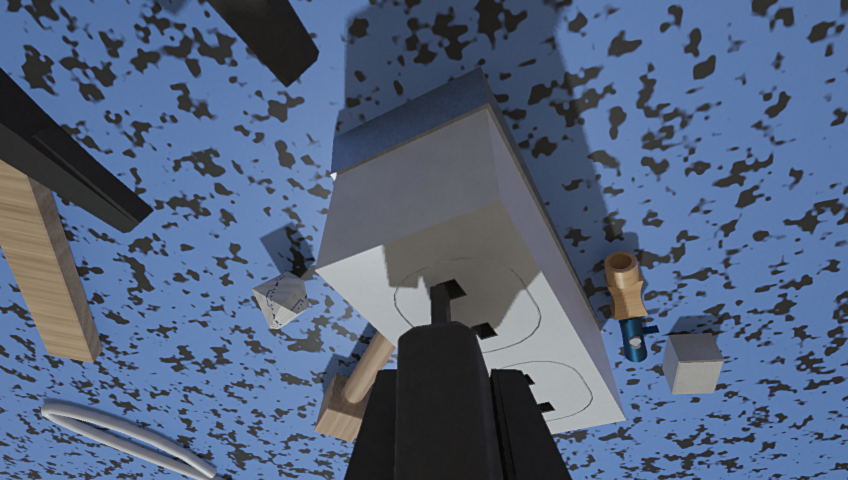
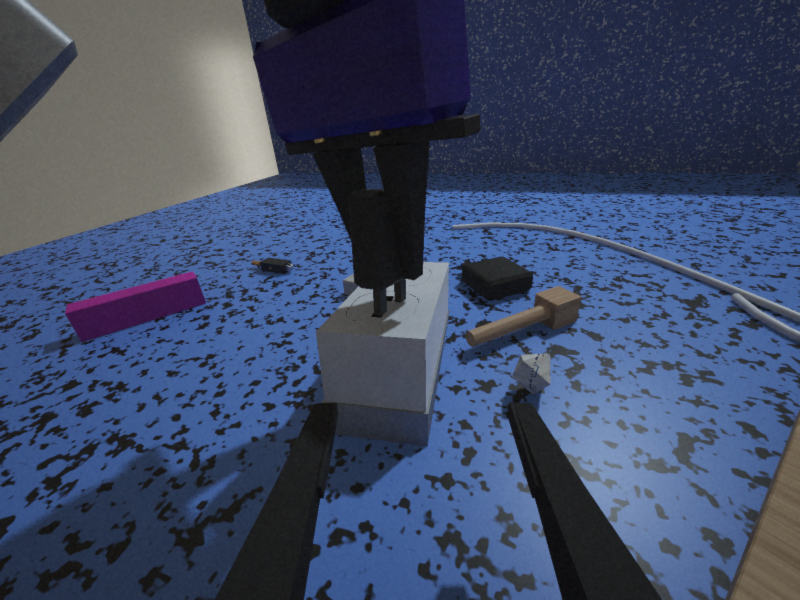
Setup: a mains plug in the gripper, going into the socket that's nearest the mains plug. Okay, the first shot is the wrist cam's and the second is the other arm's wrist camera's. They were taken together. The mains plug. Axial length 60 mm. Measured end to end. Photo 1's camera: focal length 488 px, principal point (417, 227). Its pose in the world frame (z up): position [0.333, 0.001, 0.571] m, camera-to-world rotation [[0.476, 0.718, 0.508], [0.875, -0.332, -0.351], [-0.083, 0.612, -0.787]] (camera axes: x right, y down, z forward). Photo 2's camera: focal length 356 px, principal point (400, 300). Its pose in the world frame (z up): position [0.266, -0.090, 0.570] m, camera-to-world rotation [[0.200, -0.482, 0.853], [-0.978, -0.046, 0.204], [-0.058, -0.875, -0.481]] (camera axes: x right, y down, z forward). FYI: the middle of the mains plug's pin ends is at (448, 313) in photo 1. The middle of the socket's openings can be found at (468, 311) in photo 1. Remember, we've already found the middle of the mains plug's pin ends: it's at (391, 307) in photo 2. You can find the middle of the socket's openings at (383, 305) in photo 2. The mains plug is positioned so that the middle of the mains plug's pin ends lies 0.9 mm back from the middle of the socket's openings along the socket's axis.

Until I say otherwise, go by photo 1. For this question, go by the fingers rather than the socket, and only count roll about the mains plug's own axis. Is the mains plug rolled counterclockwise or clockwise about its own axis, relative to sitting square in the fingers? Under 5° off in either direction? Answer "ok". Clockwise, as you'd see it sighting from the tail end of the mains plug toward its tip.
counterclockwise
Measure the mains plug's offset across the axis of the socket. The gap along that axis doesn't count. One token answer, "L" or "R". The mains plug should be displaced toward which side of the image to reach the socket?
R
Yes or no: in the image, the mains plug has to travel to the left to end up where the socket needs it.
No
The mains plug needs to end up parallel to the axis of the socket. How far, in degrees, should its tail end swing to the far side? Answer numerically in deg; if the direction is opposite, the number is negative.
-3
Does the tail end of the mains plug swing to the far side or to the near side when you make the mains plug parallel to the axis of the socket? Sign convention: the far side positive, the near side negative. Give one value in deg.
-3
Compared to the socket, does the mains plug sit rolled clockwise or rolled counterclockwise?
clockwise
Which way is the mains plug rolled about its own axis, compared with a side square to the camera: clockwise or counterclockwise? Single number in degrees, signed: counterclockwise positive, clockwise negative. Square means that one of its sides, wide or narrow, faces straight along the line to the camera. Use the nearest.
10
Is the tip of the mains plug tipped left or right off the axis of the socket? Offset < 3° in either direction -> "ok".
ok
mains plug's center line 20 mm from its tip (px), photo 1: (452, 380)
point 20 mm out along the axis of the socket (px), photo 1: (473, 376)
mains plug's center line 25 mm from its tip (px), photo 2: (389, 260)
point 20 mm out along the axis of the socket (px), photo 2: (381, 270)
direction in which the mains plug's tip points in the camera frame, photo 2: [0.02, 0.95, 0.31]
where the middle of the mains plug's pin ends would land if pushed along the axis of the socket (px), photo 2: (391, 308)
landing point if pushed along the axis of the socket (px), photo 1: (448, 310)
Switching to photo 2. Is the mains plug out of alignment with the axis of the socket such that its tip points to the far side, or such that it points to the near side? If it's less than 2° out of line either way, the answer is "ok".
near side
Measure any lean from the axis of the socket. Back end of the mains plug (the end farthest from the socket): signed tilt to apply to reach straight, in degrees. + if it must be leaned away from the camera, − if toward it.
-3°
